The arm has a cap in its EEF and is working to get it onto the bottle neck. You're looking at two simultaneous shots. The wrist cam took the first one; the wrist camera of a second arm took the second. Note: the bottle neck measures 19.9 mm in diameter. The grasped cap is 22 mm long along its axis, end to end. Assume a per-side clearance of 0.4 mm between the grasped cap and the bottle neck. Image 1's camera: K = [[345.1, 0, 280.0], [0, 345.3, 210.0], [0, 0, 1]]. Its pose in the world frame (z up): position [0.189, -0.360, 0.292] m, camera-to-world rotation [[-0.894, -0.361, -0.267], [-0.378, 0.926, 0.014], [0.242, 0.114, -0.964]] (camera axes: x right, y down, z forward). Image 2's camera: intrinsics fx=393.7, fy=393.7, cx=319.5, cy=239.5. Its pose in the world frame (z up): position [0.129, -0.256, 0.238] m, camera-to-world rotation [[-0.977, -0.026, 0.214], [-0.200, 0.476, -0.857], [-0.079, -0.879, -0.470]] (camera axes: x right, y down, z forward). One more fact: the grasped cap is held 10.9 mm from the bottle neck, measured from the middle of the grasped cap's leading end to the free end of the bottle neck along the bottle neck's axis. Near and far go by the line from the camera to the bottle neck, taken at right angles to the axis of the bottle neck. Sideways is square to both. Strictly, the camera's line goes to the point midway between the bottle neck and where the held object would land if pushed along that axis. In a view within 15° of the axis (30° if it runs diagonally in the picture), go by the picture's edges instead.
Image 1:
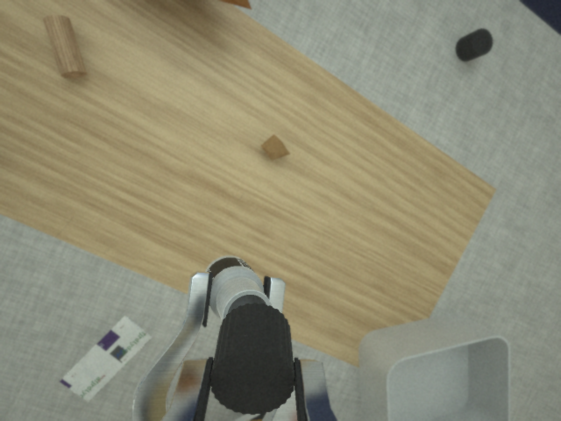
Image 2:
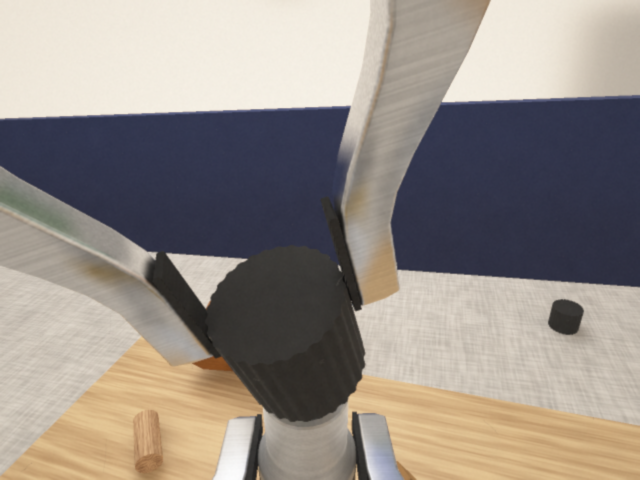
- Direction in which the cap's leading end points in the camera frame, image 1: [-0.04, -0.34, 0.94]

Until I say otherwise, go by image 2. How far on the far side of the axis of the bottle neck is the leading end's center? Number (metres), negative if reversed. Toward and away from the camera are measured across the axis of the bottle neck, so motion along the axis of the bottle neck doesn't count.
-0.002
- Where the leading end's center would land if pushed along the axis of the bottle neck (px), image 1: x=248, y=320
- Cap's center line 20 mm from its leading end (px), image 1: x=253, y=377
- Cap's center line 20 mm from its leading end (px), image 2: x=278, y=305
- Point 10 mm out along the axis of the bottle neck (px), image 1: x=254, y=326

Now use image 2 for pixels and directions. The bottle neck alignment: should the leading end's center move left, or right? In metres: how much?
0.000 m

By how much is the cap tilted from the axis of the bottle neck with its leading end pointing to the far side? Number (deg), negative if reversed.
15.8
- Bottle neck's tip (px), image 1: x=248, y=315
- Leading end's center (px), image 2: x=306, y=360
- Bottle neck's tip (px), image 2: x=305, y=390
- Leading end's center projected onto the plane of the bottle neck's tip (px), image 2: x=307, y=397
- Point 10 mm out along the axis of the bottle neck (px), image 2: x=304, y=357
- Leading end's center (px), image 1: x=255, y=332

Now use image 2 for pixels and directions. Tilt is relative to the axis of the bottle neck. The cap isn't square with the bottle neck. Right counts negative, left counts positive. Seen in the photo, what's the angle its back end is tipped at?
13.7°

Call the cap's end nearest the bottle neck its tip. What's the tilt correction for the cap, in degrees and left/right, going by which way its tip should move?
13.7° left

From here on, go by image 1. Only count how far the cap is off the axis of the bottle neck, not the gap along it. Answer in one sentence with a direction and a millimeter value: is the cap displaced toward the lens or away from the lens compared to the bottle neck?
It is displaced 2 mm away from the lens.
